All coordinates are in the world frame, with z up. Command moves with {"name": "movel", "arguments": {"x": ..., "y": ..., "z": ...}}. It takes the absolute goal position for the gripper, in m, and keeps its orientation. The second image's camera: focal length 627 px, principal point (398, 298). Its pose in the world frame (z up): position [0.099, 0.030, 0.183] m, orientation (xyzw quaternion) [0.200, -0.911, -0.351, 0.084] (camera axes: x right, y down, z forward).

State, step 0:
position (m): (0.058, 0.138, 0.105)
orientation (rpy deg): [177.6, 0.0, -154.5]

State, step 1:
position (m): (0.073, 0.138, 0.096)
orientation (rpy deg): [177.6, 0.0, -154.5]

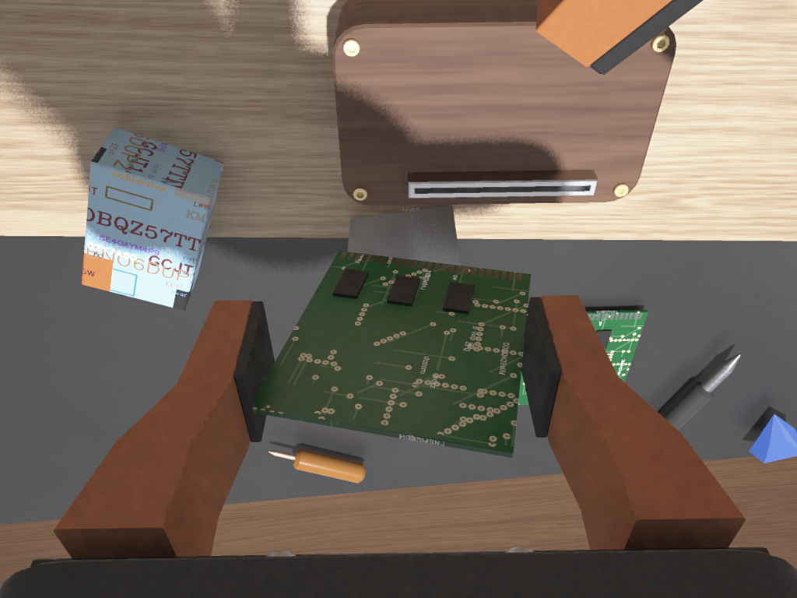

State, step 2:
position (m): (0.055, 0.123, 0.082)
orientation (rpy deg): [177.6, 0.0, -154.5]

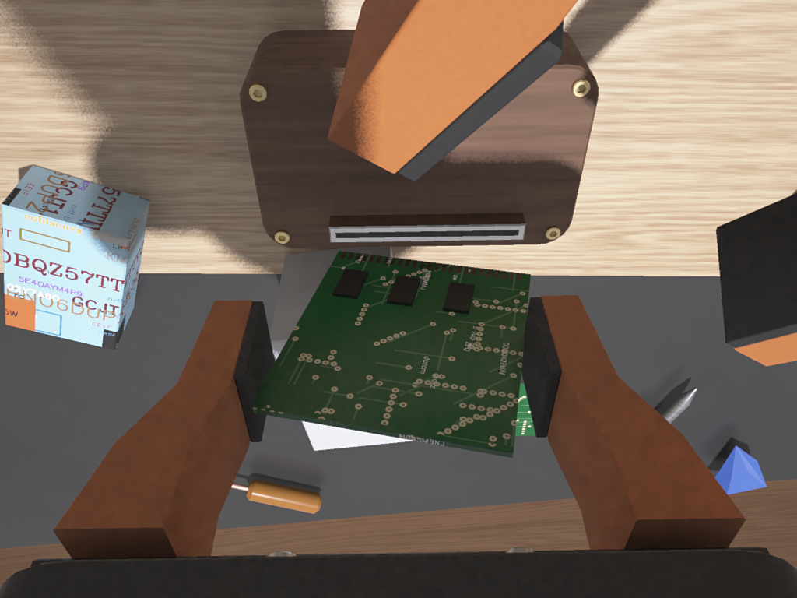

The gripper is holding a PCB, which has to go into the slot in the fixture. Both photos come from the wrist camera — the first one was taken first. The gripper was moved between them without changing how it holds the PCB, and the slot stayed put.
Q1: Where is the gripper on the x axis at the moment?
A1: 0.055

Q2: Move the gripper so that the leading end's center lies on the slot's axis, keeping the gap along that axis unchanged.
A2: {"name": "movel", "arguments": {"x": 0.055, "y": 0.124, "z": 0.082}}
